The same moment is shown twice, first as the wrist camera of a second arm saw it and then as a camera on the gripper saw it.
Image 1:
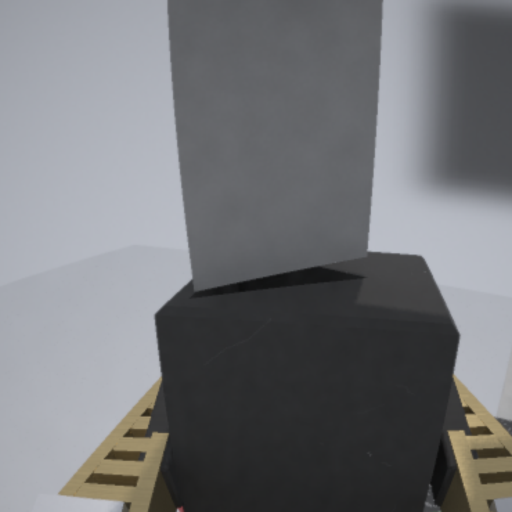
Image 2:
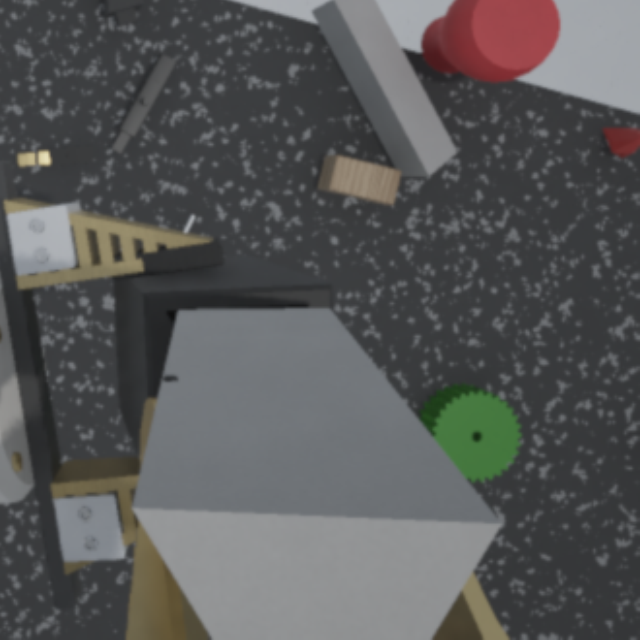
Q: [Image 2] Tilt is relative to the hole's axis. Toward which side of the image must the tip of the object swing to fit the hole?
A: Left
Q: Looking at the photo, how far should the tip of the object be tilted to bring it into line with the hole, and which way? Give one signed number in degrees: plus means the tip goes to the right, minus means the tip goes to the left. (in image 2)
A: -12.5°
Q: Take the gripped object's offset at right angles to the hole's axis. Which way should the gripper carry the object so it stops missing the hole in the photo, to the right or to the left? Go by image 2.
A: It should carry it to the left.
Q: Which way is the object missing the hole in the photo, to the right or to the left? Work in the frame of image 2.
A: It's missing it to the right.
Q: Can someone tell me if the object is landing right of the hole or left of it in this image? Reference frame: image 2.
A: It's landing right of it.
